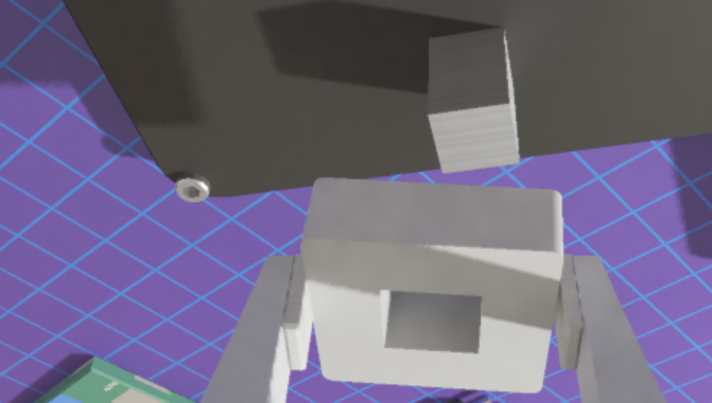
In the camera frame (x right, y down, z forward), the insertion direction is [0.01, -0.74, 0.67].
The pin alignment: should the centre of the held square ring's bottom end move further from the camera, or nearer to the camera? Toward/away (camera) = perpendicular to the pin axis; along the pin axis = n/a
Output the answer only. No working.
nearer
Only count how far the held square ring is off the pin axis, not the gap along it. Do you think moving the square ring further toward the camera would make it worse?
No
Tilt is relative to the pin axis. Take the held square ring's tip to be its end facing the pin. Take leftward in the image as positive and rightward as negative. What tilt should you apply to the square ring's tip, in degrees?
4°
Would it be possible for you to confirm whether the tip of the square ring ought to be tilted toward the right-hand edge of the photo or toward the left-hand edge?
It ought to be tilted toward the left-hand edge.
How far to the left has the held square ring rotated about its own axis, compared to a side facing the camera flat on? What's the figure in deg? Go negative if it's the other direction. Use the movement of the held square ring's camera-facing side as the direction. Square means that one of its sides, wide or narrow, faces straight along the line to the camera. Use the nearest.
3
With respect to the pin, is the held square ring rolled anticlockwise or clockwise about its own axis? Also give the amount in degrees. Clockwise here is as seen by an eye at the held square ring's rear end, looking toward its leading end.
clockwise, 11°
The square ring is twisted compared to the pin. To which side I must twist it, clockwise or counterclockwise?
Counterclockwise
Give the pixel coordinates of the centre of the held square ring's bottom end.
[436, 261]
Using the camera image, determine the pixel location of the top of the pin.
[475, 139]
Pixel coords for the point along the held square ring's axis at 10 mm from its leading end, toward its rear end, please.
[431, 316]
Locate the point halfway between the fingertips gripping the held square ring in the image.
[433, 274]
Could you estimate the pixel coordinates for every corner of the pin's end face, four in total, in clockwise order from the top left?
[428, 115], [509, 103], [519, 163], [442, 173]
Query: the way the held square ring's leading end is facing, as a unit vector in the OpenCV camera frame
[0.07, -0.75, 0.66]
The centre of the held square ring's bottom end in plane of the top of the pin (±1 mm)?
no
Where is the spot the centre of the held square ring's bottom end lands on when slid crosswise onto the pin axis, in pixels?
[478, 231]
